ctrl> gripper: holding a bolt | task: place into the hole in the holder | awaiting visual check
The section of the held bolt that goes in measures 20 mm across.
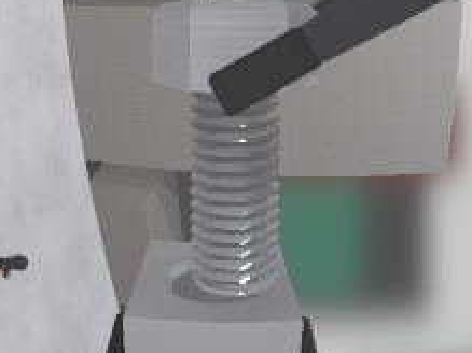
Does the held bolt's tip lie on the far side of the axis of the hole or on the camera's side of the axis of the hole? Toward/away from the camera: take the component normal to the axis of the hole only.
Camera's side
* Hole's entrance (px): x=215, y=279
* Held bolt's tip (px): x=234, y=278
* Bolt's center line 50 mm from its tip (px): x=235, y=69
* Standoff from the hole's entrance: 3.0 mm
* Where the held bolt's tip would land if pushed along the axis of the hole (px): x=234, y=288
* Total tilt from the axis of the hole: 1 degree
